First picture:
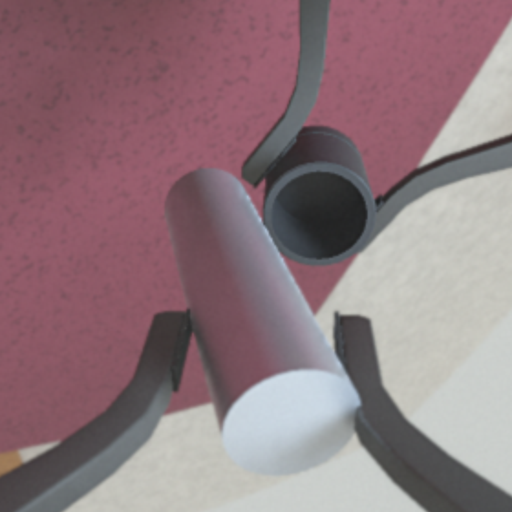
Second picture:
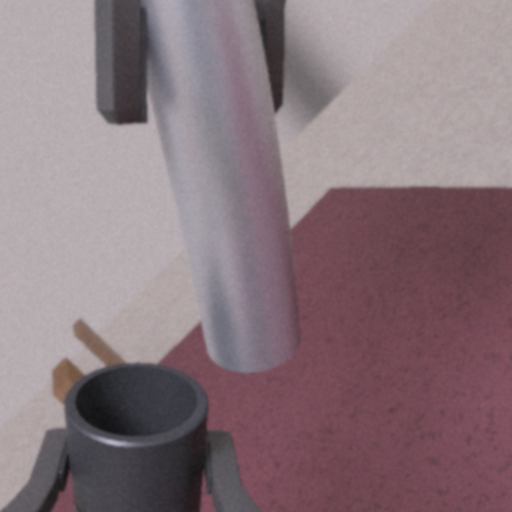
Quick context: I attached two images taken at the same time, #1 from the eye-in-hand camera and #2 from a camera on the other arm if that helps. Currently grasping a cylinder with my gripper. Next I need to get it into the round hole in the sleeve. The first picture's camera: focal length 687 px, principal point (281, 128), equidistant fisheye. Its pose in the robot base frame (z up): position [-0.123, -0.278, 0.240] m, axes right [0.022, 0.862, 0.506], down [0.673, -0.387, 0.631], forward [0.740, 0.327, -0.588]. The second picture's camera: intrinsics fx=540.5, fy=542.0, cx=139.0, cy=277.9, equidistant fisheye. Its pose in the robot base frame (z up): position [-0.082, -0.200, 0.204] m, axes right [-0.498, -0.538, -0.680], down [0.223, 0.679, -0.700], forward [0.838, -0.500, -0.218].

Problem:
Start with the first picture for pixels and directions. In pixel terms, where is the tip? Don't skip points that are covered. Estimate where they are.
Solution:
(206, 207)
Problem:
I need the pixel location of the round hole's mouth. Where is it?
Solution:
(319, 216)
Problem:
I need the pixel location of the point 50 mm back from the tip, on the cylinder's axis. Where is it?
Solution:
(261, 350)
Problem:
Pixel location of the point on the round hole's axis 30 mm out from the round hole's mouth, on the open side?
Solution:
(325, 287)
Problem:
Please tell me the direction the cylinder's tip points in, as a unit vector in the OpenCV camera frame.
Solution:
[-0.25, -0.29, 0.92]
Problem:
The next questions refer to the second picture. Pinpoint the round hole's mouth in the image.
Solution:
(136, 398)
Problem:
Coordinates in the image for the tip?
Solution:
(254, 340)
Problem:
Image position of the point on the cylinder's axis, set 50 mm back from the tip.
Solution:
(202, 58)
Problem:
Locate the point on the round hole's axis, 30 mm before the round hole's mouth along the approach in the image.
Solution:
(133, 223)
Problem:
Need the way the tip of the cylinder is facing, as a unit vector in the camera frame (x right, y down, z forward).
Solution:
[0.24, 0.84, 0.49]
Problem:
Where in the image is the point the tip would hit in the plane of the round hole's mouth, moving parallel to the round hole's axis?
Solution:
(251, 365)
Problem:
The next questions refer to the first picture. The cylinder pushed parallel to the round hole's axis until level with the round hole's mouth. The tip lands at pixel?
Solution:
(209, 197)
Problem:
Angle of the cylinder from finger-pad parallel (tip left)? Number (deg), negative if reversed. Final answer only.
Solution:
15
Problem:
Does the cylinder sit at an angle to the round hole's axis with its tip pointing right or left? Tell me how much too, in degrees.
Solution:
Left, 15°
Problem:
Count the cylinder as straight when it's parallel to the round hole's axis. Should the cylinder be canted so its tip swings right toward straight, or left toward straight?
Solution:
Right
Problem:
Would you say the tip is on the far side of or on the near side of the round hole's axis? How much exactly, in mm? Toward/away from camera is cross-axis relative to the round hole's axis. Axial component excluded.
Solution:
Near side, 1.9 mm
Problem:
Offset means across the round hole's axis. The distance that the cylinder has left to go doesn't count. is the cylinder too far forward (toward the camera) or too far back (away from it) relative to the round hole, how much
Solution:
too far forward, 1.9 mm
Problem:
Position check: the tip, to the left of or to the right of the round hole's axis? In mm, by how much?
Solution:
Left, 23.5 mm
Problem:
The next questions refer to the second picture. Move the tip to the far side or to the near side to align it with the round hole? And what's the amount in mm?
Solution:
Near side, 12.4 mm
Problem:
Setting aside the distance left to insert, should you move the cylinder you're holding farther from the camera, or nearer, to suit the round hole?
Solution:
Nearer
